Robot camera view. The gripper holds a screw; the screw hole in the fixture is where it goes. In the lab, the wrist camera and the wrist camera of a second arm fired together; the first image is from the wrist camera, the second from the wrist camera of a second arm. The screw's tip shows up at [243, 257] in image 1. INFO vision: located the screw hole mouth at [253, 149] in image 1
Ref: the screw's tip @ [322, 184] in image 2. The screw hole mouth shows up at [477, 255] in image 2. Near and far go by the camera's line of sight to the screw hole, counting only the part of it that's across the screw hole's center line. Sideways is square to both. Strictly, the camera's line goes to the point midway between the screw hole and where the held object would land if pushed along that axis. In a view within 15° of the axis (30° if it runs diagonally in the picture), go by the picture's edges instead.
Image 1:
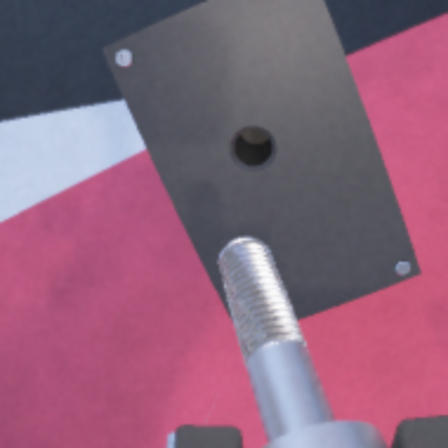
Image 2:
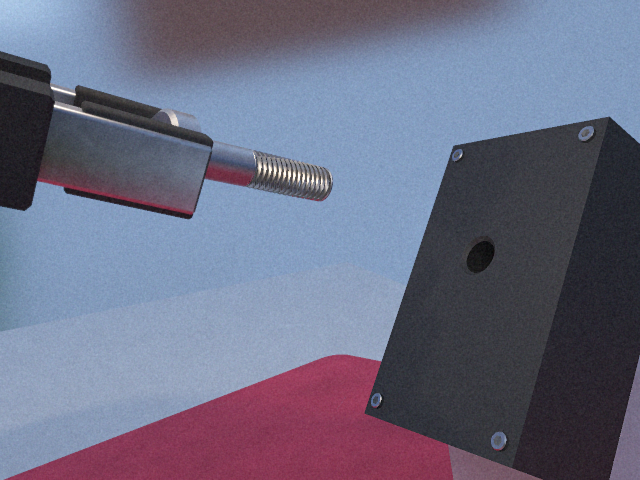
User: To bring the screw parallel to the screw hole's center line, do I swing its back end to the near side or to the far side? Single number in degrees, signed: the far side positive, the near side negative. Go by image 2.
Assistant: 14
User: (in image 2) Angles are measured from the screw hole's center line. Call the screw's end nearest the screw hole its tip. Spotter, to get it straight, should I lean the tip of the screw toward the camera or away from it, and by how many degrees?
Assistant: Toward the camera, 14°
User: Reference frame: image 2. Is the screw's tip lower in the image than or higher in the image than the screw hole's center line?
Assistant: Lower
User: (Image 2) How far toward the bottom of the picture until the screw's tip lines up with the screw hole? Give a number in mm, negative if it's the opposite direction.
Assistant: -5
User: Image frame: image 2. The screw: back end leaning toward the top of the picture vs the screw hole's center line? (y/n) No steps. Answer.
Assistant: No
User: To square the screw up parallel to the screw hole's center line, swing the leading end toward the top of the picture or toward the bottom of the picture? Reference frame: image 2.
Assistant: Down
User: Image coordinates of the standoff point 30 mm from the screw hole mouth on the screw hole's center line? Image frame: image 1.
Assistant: [249, 178]
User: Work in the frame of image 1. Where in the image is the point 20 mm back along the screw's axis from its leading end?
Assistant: [268, 334]
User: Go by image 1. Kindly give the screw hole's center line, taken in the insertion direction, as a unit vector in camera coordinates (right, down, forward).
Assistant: [-0.02, -0.27, 0.96]
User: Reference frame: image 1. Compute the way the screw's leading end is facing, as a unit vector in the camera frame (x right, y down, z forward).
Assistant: [-0.25, -0.47, 0.85]
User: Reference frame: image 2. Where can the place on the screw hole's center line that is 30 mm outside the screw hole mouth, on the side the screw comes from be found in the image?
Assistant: [413, 216]
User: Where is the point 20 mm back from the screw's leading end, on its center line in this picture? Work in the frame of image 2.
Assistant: [264, 171]
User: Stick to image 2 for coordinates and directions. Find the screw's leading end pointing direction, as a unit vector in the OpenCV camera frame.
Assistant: [0.77, 0.11, 0.63]
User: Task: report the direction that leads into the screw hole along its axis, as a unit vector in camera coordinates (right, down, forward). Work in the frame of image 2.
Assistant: [0.78, 0.40, 0.49]
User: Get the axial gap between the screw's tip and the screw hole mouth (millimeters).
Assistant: 62 mm
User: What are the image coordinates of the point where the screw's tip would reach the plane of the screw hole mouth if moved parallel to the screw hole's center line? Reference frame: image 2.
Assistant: [468, 269]
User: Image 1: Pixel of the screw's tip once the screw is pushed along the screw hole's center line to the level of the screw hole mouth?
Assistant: [254, 166]
